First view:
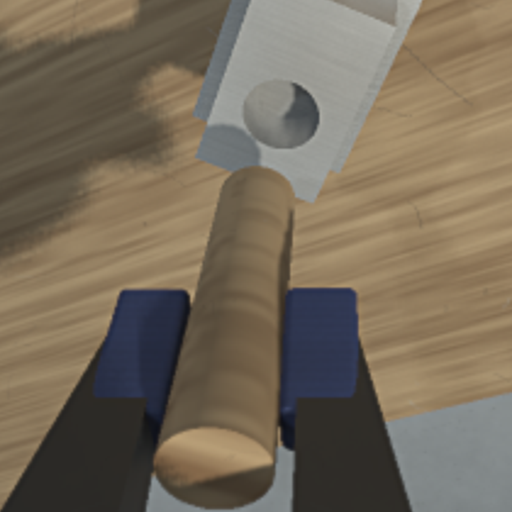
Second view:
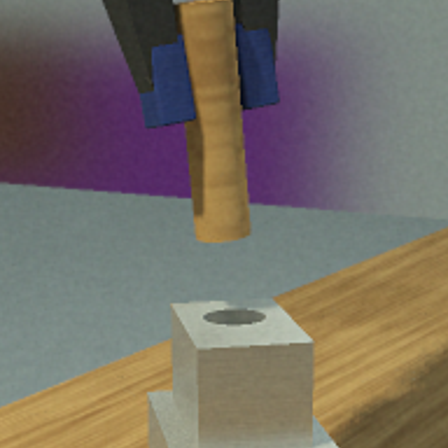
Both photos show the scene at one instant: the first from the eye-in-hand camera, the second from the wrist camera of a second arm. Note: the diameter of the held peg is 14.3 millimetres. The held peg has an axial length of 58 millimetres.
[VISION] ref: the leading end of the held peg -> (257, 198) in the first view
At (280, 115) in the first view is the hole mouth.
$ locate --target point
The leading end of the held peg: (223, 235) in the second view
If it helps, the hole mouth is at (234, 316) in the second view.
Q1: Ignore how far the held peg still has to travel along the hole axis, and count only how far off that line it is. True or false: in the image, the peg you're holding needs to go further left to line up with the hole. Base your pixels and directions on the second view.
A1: False
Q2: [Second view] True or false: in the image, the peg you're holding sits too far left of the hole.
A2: True
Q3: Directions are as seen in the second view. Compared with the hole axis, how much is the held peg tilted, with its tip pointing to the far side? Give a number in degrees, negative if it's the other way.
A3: 3
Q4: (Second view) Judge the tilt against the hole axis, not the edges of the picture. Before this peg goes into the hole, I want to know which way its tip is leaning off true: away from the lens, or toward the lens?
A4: Away from the lens
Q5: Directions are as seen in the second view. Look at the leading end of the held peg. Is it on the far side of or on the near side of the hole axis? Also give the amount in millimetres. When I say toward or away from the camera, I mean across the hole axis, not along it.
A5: 7.4 mm to the far side
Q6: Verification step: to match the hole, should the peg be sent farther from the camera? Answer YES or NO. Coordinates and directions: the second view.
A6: NO
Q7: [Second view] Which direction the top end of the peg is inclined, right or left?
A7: It is inclined to the left.
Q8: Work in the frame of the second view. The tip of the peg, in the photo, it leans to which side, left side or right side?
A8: right
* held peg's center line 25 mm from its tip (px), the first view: (243, 286)
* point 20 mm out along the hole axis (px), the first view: (263, 164)
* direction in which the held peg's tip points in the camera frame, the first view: [0.02, -0.45, 0.89]
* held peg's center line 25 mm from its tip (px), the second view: (214, 137)
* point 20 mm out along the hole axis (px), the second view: (234, 239)
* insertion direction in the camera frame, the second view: [0.03, 0.95, 0.32]
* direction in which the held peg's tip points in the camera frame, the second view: [0.12, 0.93, 0.36]
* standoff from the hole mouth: 19.8 mm
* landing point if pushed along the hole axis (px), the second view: (223, 309)
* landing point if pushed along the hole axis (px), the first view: (274, 147)
